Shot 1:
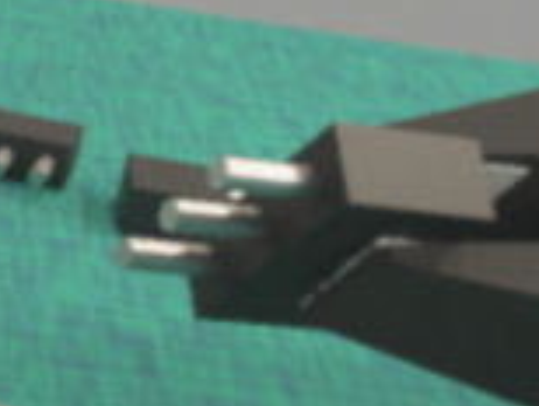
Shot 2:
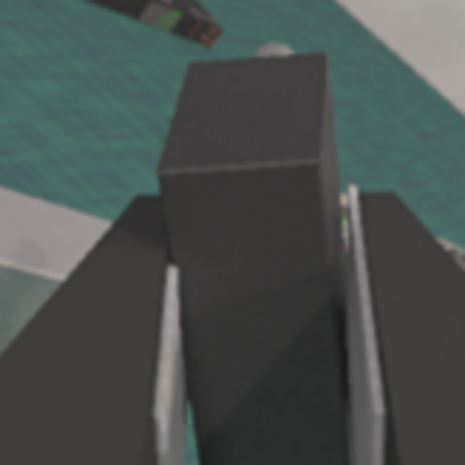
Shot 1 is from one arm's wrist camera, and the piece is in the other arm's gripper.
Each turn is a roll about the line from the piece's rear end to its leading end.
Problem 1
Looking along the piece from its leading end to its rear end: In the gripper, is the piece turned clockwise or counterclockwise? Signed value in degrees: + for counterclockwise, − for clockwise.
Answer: -5.2
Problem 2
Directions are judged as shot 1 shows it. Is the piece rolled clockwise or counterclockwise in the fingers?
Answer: Clockwise
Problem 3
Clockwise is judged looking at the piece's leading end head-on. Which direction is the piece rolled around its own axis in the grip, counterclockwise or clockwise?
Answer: Clockwise
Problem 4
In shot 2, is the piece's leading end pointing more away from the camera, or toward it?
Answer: Away
